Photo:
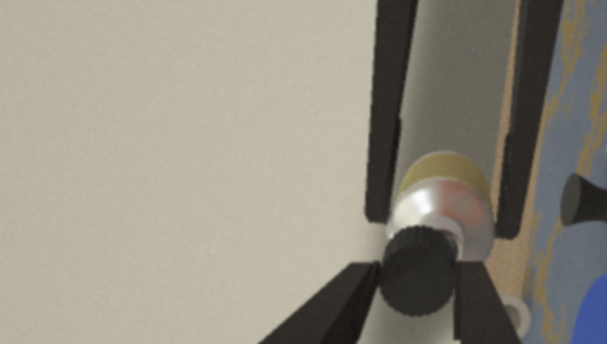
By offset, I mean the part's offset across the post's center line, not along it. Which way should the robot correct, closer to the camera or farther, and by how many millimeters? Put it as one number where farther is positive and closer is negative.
-1 mm
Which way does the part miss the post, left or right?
left
